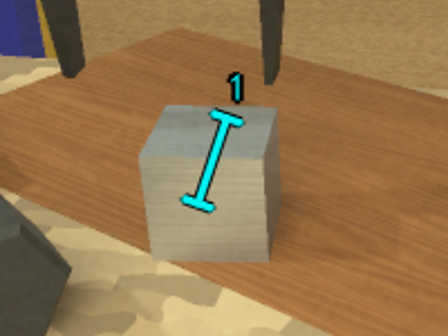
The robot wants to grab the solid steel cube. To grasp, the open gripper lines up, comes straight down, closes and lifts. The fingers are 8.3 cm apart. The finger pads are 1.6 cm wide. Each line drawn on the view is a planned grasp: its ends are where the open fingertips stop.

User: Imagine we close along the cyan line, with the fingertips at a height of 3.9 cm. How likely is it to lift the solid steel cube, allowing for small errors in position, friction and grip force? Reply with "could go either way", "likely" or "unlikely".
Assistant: likely
